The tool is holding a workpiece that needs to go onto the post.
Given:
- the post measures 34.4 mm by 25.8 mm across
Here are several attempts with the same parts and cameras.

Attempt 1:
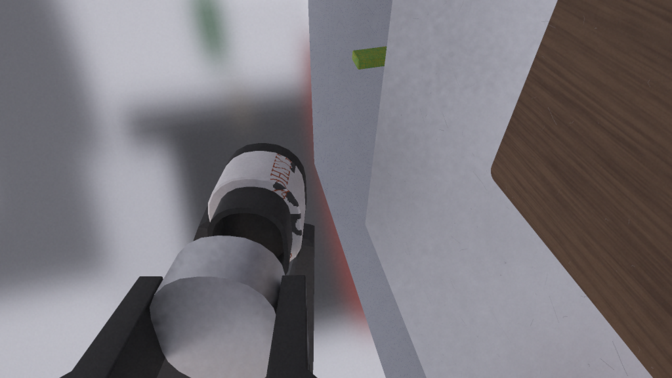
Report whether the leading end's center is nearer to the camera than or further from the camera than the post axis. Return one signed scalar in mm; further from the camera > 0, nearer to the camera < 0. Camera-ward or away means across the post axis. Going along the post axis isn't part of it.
-2.6
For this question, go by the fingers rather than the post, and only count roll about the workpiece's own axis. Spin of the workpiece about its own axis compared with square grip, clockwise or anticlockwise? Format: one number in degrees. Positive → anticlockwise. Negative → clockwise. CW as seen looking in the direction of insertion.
0
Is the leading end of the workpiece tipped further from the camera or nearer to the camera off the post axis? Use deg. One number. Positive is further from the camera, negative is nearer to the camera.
1
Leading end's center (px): (233, 290)
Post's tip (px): (249, 250)
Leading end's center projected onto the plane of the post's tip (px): (247, 243)
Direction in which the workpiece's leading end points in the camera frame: [0.01, -0.49, 0.87]

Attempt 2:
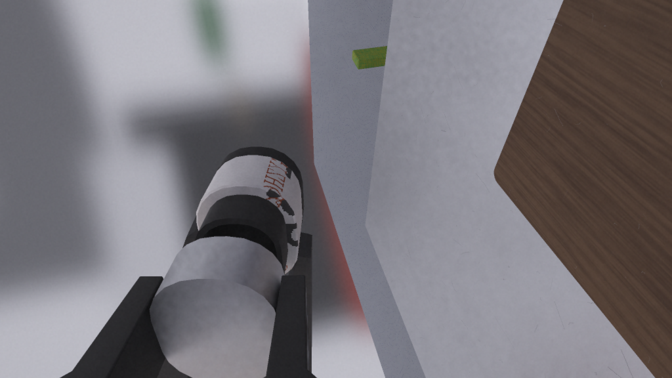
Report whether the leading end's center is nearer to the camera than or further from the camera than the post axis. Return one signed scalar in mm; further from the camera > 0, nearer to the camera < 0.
0.0
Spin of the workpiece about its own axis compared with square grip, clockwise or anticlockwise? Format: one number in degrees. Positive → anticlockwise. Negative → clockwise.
0
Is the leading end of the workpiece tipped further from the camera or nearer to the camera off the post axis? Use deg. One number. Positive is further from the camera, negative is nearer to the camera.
0
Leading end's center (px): (232, 290)
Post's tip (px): (240, 264)
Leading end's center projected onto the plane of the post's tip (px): (240, 264)
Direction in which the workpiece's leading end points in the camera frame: [-0.01, -0.51, 0.86]
